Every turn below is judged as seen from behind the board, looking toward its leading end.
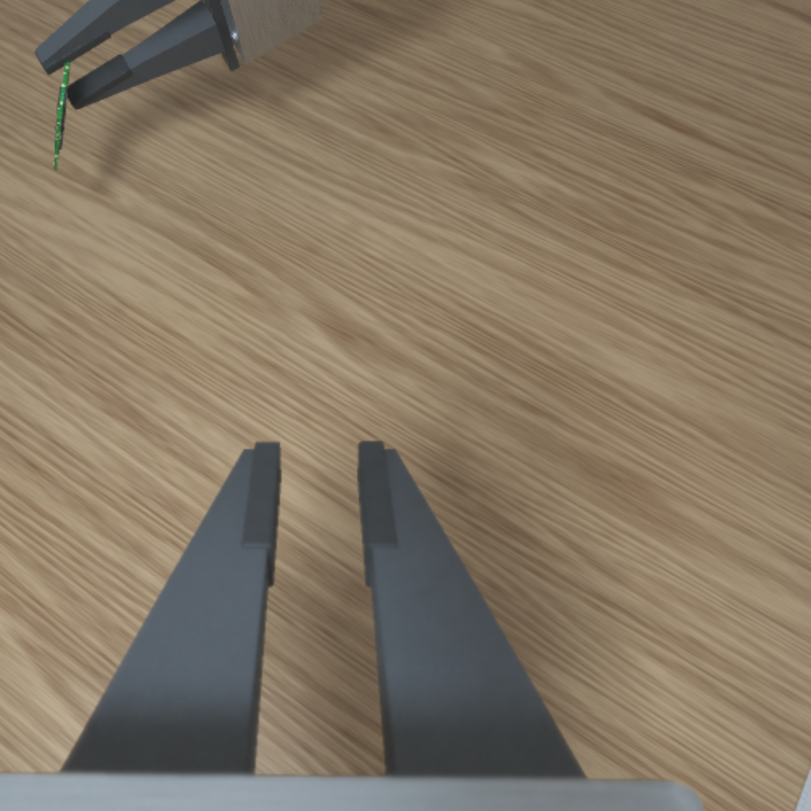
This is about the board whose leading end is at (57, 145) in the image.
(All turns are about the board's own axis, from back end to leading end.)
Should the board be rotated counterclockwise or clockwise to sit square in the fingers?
clockwise
